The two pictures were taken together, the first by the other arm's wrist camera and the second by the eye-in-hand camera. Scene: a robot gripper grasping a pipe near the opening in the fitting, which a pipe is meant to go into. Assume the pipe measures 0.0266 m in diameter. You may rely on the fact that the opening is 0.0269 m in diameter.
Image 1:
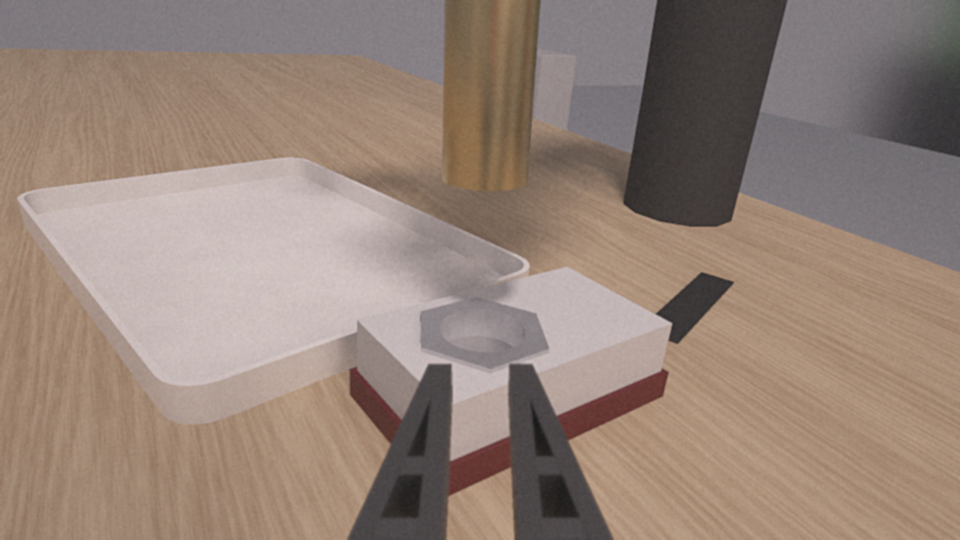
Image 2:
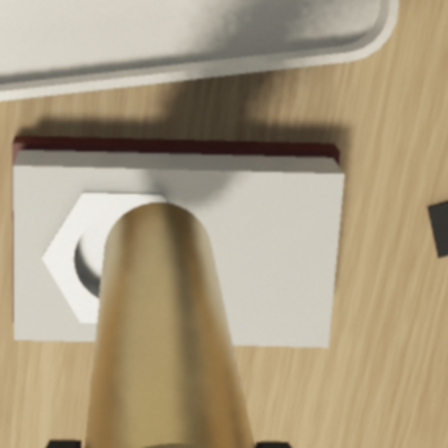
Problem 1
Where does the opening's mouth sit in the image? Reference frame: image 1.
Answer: (482, 329)
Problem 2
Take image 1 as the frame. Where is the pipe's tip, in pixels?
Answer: (484, 179)
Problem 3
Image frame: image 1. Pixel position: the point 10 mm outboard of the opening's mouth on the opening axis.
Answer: (484, 300)
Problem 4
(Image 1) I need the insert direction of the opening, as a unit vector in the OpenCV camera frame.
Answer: [-0.07, 0.90, 0.42]
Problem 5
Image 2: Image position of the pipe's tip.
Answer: (157, 254)
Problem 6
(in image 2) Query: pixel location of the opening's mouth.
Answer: (120, 260)
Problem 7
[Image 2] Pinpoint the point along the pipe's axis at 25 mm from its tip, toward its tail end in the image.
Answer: (159, 285)
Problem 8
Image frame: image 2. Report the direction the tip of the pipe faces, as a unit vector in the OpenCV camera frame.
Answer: [0.02, -0.31, 0.95]
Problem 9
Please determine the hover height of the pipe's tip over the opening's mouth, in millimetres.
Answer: 43
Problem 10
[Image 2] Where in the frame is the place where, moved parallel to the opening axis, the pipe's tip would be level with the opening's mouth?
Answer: (152, 206)
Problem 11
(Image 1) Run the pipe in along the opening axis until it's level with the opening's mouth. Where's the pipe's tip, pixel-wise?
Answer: (475, 302)
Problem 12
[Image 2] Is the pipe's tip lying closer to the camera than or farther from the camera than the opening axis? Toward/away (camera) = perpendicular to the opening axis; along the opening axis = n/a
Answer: Closer
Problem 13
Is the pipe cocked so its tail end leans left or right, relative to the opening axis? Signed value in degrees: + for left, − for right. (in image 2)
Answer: 1
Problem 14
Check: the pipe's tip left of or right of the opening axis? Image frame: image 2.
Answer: Right
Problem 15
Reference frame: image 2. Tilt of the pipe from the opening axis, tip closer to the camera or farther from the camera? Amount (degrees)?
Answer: 2° farther
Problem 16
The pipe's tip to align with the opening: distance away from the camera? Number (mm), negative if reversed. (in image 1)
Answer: -18
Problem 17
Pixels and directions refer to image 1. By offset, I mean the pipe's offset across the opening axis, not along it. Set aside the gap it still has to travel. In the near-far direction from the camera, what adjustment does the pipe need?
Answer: Move it nearer the camera.
